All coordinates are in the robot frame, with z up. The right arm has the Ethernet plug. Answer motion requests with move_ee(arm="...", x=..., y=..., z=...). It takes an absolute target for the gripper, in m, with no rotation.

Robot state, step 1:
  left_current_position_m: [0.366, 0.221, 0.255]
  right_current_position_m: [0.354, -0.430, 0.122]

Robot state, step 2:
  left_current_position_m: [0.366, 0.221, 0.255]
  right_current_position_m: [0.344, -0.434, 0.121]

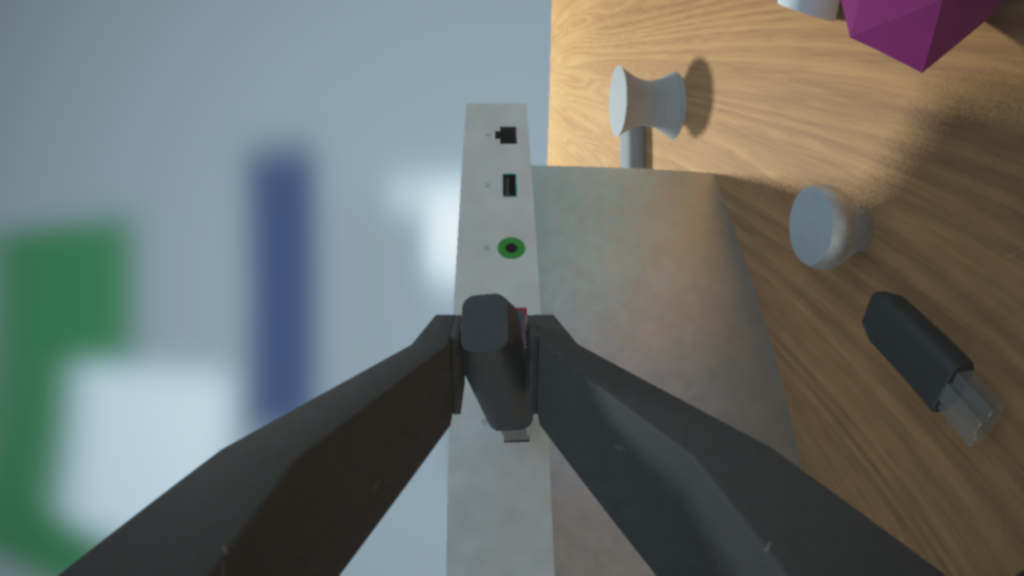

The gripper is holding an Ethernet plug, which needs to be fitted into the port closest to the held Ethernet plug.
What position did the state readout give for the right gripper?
[0.344, -0.434, 0.121]
